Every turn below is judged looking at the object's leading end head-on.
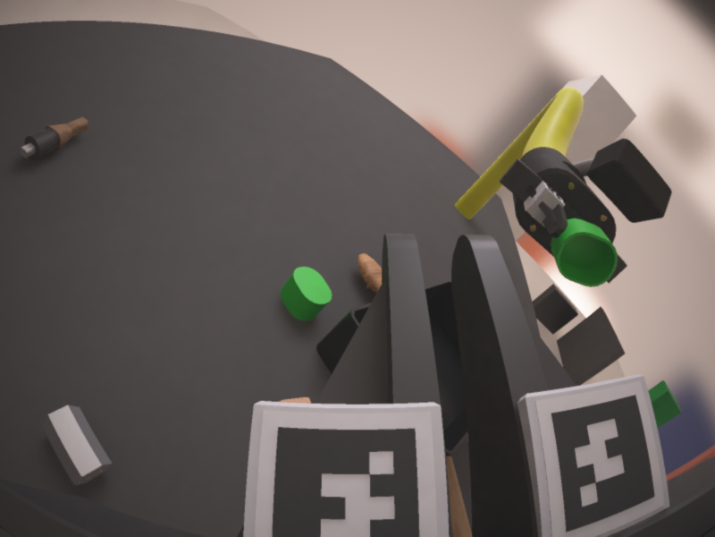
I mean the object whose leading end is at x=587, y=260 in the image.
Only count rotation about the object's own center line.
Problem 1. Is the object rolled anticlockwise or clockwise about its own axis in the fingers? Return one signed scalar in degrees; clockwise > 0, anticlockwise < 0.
-23
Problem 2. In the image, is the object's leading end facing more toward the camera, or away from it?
toward
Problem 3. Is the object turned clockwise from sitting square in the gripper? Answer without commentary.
no
